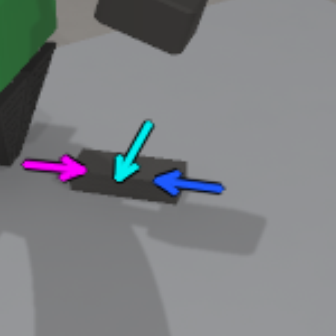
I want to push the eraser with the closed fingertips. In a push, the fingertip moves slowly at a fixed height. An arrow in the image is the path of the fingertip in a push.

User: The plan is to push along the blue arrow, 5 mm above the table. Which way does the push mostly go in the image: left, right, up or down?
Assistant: left

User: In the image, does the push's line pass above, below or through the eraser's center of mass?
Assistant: Through it

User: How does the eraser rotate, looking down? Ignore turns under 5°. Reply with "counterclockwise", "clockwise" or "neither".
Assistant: neither
